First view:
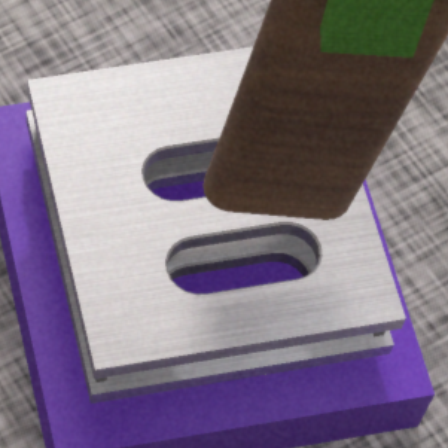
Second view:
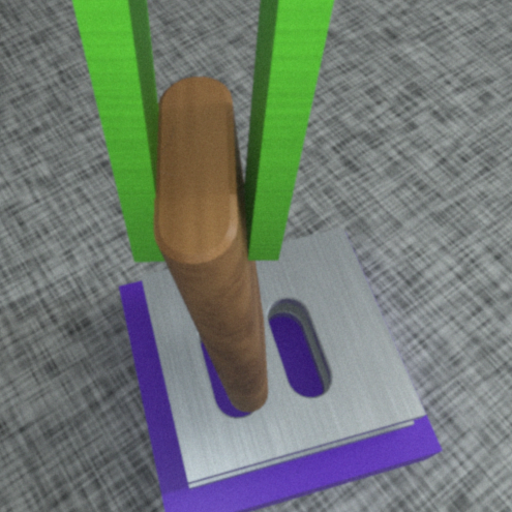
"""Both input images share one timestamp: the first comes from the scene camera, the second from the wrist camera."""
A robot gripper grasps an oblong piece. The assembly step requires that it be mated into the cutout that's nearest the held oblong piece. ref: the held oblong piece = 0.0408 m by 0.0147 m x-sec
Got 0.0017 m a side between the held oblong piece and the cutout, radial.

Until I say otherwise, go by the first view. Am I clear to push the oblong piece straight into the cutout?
Not yet. Tilt the oblong piece's back end 4 degrees to the left and 6 degrees further from the camera, pivoting on its leading end. Roll it 14 degrees anticlockwise, as seen from its back end. Shift the oblong piece 4.0 mm to the left and 7.3 mm nearer to the camera. Then push it straight in.

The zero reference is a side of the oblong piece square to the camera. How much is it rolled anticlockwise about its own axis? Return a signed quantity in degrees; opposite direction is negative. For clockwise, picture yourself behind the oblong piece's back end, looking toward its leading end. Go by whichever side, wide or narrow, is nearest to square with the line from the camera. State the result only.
22
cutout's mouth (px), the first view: (244,257)
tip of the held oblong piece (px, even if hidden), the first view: (276,193)
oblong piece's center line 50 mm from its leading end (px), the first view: (315,110)
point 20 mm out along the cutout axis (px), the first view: (253,222)
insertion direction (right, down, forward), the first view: [-0.02, 0.44, 0.90]
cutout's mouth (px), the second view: (228,363)
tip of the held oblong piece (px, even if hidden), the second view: (246,356)
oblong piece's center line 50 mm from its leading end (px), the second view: (234,312)
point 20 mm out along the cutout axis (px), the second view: (229,347)
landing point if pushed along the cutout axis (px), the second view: (243,376)
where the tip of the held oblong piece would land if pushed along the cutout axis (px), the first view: (263,240)

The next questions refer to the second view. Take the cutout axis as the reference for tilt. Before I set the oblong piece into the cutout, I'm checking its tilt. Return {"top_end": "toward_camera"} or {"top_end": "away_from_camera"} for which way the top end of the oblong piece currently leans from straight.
{"top_end": "toward_camera"}

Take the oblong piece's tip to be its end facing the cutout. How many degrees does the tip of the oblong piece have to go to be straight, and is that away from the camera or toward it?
4°, toward the camera
